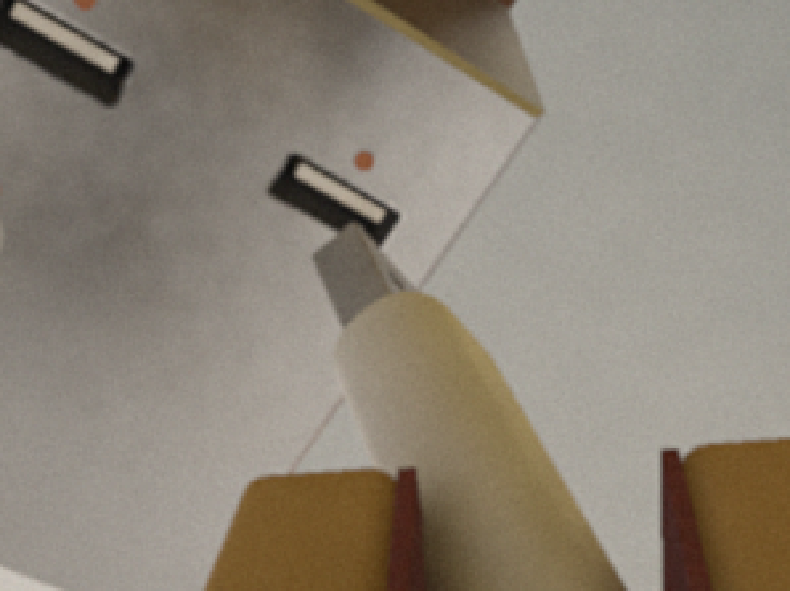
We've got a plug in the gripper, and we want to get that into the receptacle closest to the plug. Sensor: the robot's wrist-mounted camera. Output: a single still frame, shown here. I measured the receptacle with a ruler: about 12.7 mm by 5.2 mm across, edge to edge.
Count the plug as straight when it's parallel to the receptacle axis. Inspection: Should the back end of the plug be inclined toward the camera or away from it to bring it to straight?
The back end should be inclined 3° toward the camera.
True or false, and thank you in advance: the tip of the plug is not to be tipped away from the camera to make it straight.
False
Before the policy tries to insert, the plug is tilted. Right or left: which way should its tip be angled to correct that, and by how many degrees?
Right, 13 degrees
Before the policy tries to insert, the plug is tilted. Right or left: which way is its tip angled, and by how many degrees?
Left, 13 degrees
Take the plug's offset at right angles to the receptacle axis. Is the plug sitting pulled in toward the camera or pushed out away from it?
Pulled in toward the camera, 5 mm.
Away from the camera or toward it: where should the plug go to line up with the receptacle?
Away from it
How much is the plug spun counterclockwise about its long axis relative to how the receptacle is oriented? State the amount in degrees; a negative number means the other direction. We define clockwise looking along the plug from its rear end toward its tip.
-21
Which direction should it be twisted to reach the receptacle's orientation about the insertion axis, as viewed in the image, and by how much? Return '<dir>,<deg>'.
counterclockwise,21
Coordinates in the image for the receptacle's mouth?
[336, 203]
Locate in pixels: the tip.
[376, 285]
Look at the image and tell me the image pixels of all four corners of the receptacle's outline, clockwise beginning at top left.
[292, 150], [404, 214], [377, 254], [266, 193]
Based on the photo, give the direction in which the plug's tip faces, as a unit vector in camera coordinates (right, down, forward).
[-0.33, -0.59, 0.74]
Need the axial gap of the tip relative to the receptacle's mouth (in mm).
28 mm
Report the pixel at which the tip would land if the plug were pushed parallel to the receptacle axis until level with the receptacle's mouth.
[369, 152]
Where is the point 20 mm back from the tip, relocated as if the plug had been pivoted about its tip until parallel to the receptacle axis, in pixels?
[383, 421]
